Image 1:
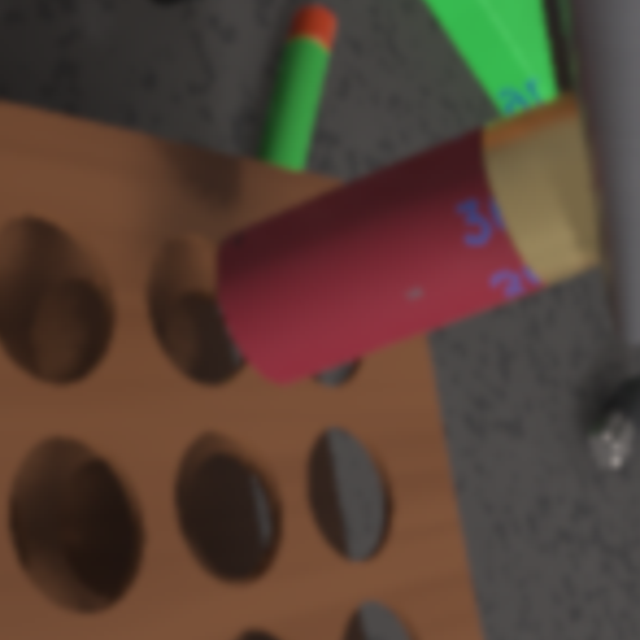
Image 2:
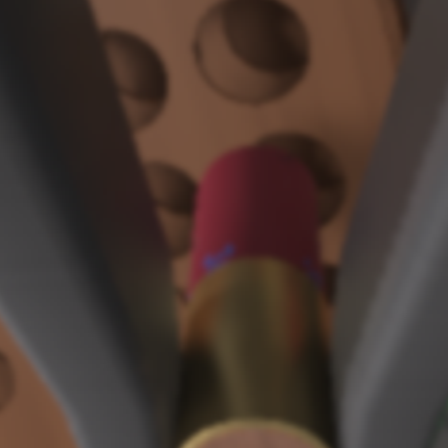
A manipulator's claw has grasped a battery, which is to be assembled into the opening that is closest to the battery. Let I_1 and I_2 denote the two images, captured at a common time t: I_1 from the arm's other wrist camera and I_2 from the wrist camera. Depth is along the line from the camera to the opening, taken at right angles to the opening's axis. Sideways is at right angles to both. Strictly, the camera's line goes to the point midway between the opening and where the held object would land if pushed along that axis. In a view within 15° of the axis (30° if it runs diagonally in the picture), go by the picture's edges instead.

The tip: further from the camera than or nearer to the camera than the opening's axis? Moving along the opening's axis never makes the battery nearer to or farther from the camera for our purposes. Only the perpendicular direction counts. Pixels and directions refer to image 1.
Nearer
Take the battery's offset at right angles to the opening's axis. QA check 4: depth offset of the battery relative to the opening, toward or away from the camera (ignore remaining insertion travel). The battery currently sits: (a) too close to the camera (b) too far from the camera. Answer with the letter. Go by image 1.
a
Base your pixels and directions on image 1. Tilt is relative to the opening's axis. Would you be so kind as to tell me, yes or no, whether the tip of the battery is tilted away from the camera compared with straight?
No
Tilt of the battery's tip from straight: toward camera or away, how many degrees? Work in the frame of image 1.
Toward, 13°
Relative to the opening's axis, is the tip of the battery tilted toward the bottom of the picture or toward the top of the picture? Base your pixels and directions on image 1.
Down
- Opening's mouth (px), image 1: (202, 309)
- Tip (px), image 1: (258, 309)
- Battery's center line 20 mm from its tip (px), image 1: (411, 246)
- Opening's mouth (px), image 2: (290, 185)
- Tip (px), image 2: (257, 195)
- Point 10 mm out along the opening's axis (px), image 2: (280, 205)
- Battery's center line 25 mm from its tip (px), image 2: (256, 282)
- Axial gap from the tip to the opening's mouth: 11.5 mm
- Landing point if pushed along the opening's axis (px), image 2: (269, 172)
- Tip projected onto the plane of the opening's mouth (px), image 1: (189, 330)
